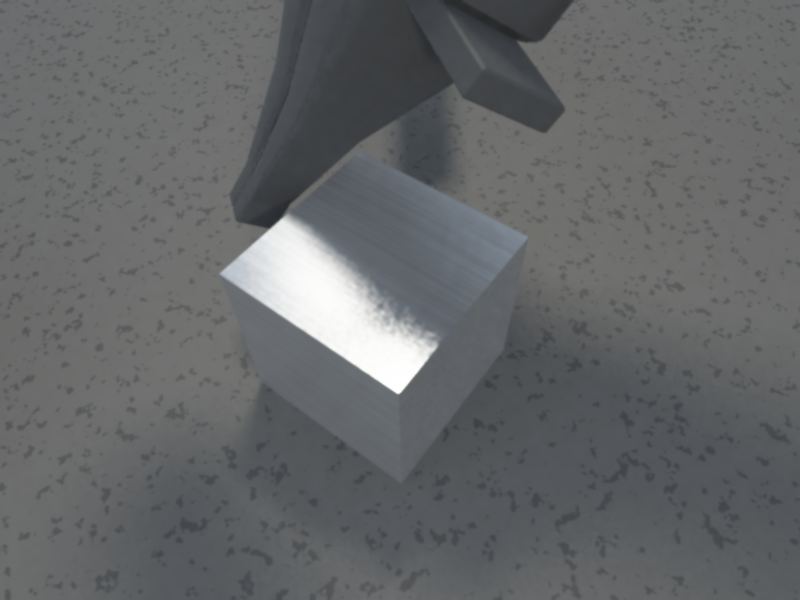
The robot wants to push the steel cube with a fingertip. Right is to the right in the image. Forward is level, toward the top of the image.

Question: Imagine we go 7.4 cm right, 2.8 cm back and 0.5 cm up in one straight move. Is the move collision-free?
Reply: No
